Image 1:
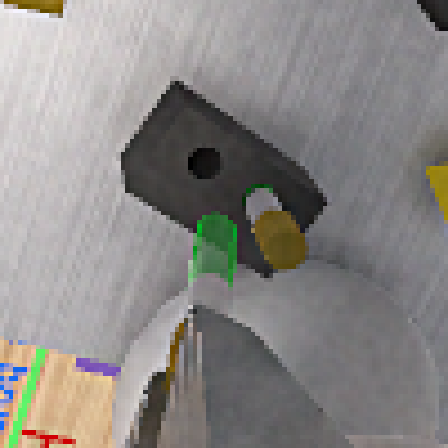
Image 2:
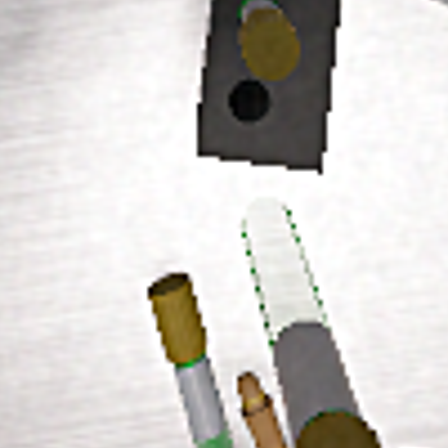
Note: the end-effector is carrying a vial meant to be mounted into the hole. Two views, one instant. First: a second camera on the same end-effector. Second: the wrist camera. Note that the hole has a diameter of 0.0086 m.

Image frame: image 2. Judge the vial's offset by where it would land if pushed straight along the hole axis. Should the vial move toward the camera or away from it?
toward
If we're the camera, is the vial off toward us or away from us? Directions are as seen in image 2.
away from us
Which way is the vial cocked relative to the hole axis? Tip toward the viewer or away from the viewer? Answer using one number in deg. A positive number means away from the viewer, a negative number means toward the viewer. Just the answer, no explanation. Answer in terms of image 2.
-9.7
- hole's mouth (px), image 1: [204, 163]
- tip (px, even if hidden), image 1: [216, 230]
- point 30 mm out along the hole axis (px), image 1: [222, 204]
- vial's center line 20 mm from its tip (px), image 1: [212, 271]
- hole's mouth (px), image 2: [249, 101]
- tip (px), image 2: [265, 219]
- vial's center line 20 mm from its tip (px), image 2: [289, 301]
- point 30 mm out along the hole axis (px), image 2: [257, 147]
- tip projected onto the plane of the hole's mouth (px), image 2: [249, 124]
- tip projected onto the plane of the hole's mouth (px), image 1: [188, 155]
